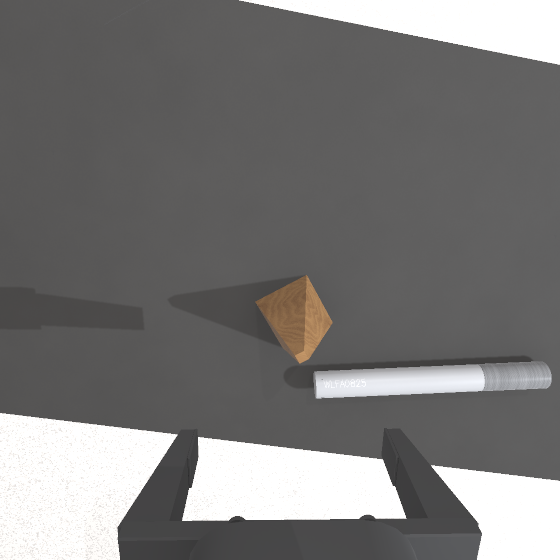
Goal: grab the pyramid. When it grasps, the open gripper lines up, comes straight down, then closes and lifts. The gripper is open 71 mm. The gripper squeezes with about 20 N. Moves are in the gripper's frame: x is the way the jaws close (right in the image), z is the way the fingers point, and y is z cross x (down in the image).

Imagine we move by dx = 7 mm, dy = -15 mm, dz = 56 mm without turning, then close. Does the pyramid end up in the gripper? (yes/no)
yes
